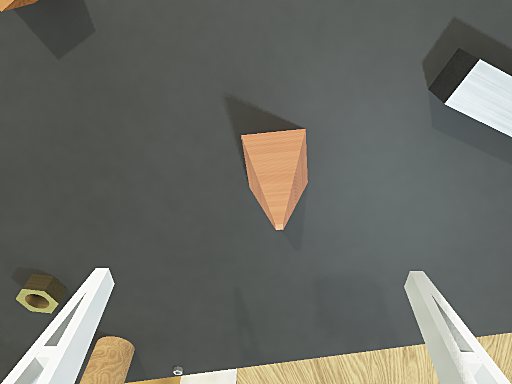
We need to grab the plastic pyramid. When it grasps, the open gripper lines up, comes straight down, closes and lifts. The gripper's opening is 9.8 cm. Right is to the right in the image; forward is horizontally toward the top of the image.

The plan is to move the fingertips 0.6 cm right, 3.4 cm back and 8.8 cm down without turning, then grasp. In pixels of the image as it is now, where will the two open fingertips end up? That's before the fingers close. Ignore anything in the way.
(188, 198) and (353, 199)

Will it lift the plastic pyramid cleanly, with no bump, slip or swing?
Yes.

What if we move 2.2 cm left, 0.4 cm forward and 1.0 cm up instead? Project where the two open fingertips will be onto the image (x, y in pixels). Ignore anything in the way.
(23, 292) and (346, 295)

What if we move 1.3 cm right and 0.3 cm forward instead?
(149, 271) and (450, 274)
